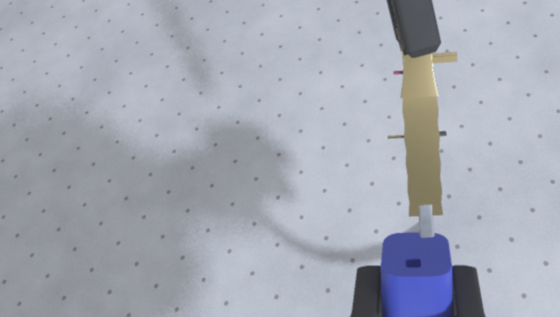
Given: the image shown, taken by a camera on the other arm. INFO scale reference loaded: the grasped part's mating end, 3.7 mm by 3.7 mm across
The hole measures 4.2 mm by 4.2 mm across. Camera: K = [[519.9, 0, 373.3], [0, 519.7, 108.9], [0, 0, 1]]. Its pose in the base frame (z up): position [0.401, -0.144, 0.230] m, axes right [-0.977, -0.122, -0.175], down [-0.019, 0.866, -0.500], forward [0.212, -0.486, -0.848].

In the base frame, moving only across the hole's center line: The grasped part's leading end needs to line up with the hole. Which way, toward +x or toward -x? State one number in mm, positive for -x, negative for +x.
-4.2
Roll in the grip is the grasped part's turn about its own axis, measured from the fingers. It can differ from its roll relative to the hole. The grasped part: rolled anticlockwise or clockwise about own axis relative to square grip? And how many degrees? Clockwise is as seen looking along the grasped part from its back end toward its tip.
Unclear from this view: somewhere between 22° clockwise and 8° anticlockwise. I'd look again from closer, or from another side.
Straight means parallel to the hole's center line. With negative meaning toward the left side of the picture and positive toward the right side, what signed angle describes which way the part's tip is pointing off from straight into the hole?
+2°
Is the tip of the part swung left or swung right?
It's swung right.
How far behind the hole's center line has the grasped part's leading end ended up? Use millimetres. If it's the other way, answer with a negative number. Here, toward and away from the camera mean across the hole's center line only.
-3.3
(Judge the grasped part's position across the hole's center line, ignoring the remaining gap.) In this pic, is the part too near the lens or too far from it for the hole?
Too near
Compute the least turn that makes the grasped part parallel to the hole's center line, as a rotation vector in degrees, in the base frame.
[-1, -1, -1]
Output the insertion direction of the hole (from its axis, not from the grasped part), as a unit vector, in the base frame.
[0.00, 0.68, -0.73]
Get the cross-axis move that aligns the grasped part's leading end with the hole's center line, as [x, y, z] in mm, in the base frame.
[4.2, -2.0, -1.9]
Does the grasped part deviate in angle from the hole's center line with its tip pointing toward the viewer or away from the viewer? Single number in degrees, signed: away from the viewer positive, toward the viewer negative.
-1
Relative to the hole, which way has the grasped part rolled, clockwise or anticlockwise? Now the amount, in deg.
Hard to tell from this view: somewhere between 5° clockwise and 25° anticlockwise. A closer look or another angle would help.
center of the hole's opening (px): x=413, y=263
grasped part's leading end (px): x=426, y=234
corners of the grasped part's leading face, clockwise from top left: x=419, y=230, x=433, y=230, x=434, y=237, x=419, y=238
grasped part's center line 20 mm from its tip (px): x=423, y=161
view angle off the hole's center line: 57°
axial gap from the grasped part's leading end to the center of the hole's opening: 10.7 mm
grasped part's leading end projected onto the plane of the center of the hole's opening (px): x=427, y=270
